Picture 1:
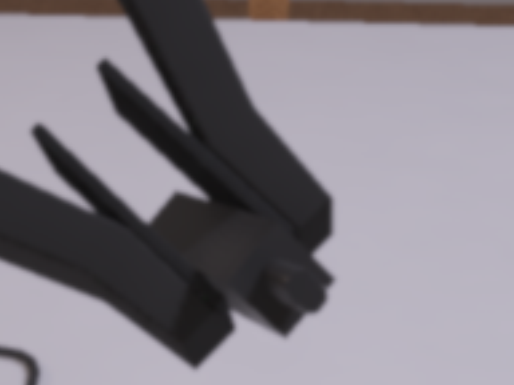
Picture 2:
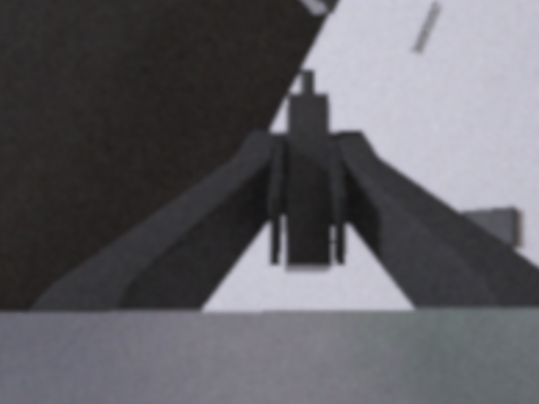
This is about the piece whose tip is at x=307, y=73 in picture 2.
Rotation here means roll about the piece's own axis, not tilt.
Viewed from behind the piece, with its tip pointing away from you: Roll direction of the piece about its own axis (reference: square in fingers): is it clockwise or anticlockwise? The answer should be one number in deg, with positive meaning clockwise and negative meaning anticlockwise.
5
